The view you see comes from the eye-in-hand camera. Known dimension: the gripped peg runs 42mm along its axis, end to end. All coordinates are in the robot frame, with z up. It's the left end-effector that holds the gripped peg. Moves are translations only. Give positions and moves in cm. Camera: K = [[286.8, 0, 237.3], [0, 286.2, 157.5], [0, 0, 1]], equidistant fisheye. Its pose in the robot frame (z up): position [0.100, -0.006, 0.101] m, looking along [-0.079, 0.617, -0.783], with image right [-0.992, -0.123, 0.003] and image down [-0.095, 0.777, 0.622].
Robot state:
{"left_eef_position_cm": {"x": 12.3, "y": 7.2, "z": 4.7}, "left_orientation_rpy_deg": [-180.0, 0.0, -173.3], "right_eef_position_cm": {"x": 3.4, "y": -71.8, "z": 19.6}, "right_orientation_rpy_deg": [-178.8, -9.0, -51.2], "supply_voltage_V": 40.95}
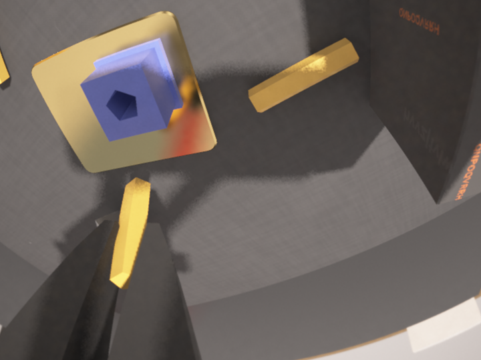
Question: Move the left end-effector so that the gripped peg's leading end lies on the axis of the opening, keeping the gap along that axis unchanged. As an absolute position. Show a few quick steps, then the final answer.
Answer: Now at {"x": 12.3, "y": 7.2, "z": 4.7}
Move by {"x": 0.4, "y": -3.4, "z": 0.0}
x: 12.3 + 0.4 = 12.7
y: 7.2 - 3.4 = 3.8
z: 4.7 + 0.0 = 4.7
Final answer: {"x": 12.7, "y": 3.8, "z": 4.7}
